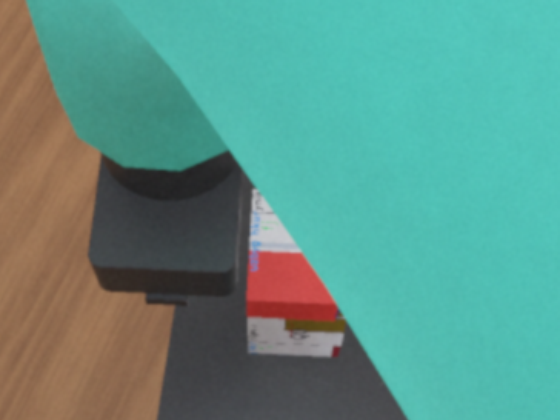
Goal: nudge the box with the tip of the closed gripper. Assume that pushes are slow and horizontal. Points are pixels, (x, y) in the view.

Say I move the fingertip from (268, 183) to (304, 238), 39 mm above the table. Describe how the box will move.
It slides, and turns clockwise by about 10° (seen from above).
